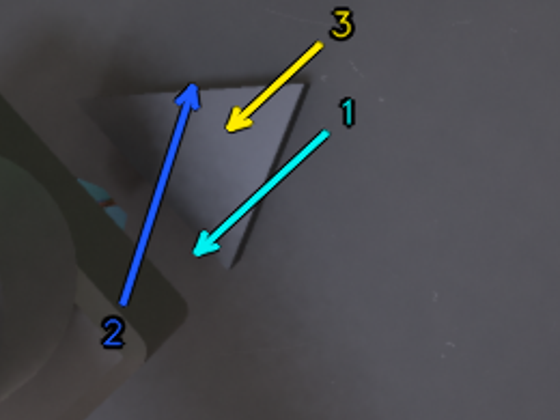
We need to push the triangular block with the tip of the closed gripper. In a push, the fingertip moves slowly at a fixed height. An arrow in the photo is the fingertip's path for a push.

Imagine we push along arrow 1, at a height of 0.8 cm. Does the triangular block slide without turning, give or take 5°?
No
